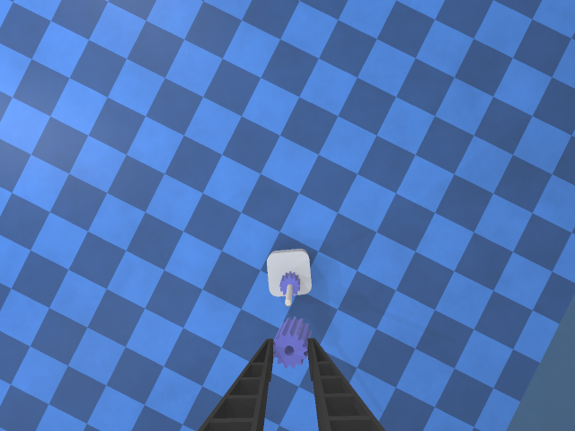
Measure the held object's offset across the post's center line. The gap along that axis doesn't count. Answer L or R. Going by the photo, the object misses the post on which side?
R
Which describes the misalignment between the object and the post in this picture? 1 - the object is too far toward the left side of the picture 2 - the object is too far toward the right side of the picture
2
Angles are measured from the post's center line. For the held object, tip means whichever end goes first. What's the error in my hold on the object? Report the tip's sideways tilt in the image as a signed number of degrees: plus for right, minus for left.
9°
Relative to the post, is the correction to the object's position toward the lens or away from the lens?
Toward the lens
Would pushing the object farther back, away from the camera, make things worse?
Yes
